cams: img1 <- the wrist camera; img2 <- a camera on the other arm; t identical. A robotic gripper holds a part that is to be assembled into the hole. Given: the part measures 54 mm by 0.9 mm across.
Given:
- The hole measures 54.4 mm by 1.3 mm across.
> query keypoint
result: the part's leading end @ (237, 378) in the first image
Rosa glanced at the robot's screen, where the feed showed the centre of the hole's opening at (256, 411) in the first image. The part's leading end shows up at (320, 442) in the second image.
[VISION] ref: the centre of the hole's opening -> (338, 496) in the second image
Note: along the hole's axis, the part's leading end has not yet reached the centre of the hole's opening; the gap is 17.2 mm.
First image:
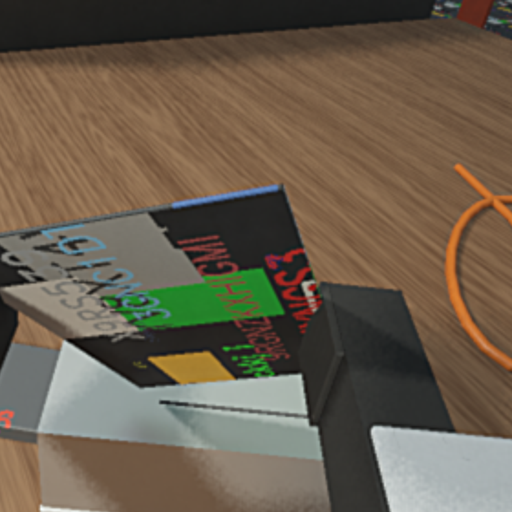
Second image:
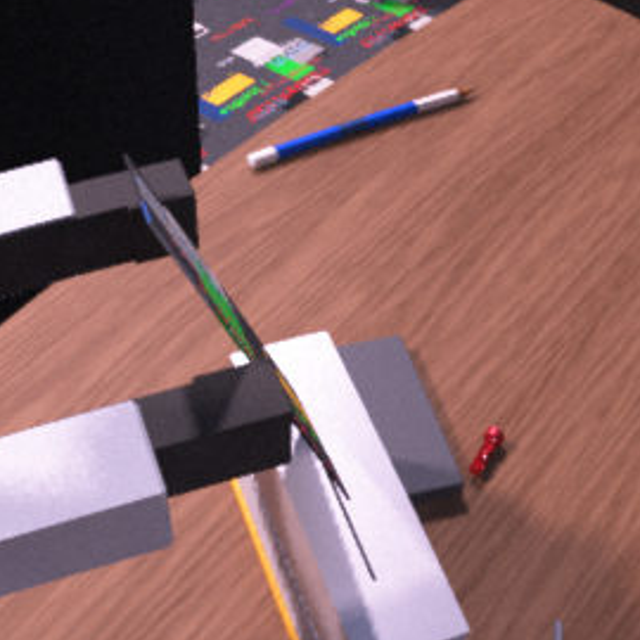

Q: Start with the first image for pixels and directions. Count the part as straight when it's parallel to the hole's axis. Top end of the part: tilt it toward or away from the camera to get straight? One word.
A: away
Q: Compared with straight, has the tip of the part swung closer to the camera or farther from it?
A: farther
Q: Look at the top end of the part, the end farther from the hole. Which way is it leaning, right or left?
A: Left
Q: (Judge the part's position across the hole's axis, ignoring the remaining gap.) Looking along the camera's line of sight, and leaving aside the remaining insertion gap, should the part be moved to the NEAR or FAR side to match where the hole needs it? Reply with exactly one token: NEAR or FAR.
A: FAR
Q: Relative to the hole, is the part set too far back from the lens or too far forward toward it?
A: Too far forward toward the lens, 5.2 mm.
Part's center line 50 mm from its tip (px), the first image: (174, 310)
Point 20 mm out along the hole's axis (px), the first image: (269, 363)
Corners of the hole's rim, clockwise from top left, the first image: (163, 400), (348, 418), (349, 422), (162, 404)
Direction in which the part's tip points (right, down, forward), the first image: [0.30, 0.51, 0.80]
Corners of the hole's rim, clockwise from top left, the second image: (303, 424), (307, 423), (375, 576), (371, 578)
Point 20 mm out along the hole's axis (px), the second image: (343, 457)
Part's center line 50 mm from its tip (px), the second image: (221, 302)
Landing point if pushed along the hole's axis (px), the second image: (316, 477)
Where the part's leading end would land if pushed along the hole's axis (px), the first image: (228, 419)
